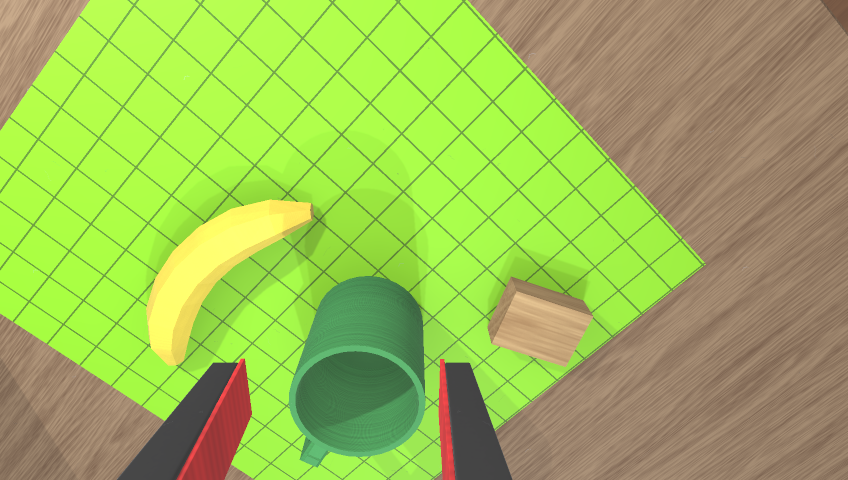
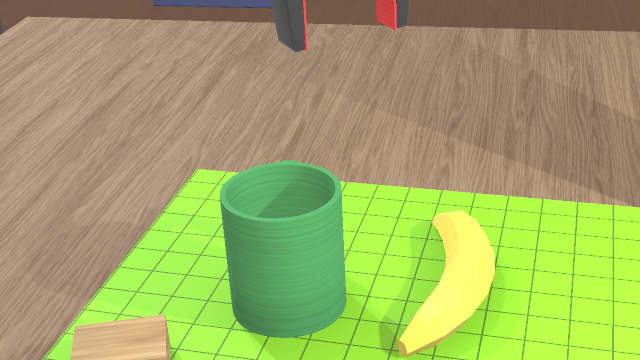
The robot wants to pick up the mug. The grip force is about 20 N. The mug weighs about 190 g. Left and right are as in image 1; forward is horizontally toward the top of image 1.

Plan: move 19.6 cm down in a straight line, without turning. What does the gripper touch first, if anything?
Nothing
